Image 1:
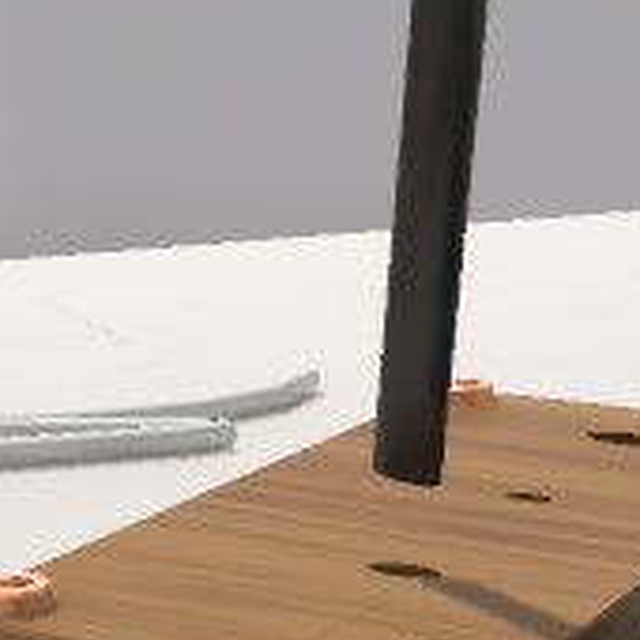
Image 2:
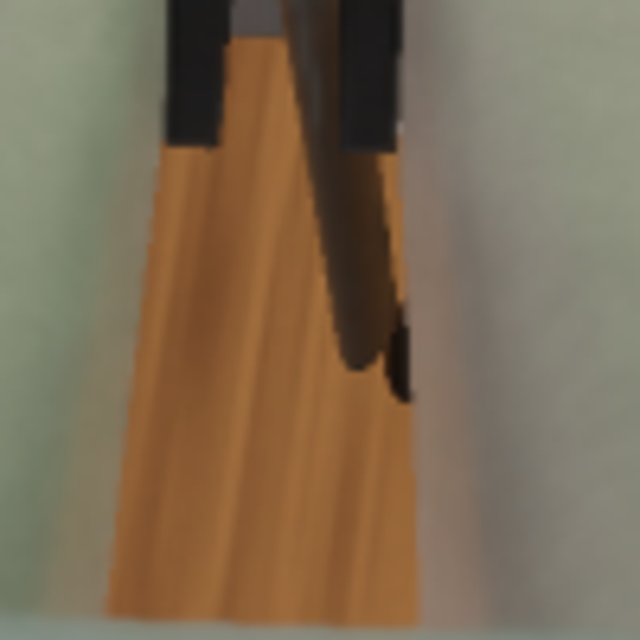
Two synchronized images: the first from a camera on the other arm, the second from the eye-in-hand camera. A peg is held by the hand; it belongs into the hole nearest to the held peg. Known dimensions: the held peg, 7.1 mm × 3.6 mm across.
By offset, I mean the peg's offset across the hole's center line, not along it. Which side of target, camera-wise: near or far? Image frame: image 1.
Far.

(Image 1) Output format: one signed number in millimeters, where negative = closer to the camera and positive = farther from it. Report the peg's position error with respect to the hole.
2

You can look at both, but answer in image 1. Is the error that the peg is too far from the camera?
Yes

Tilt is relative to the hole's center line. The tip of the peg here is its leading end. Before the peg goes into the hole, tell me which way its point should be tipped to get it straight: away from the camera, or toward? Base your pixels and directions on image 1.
Toward

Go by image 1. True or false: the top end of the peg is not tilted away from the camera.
True

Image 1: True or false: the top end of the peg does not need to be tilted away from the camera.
False

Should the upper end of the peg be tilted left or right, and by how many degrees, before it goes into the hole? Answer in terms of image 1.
Left, 4 degrees

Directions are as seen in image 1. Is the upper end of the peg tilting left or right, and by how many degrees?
Right, 4 degrees
